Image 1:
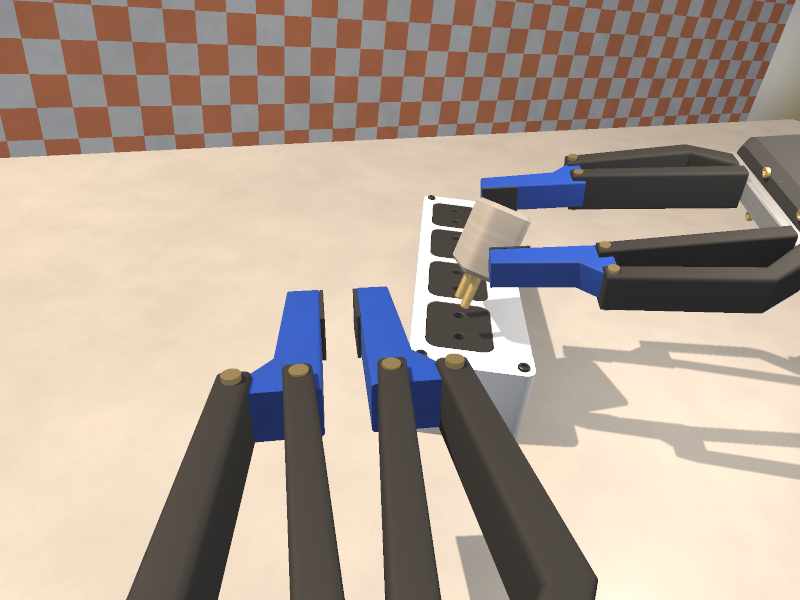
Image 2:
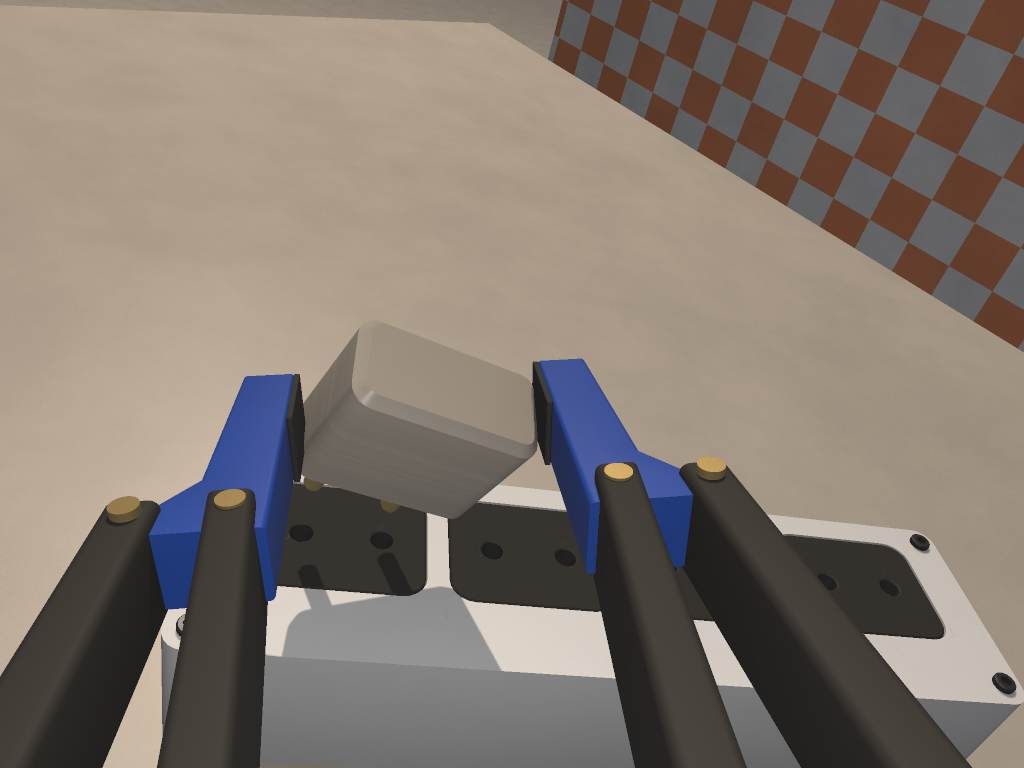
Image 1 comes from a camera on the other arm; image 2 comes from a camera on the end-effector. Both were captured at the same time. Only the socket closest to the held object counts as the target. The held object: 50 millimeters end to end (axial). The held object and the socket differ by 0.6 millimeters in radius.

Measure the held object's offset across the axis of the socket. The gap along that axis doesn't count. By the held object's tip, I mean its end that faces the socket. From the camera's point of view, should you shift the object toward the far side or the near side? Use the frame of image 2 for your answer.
The near side

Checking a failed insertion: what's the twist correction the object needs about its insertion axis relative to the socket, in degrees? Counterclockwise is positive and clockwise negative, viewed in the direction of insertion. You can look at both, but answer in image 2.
-2°

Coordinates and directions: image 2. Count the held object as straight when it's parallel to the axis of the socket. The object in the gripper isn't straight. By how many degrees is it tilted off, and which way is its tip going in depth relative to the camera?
15°, tip away from the camera

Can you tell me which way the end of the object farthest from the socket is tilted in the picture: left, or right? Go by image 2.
Right

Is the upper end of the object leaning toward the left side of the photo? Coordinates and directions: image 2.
No
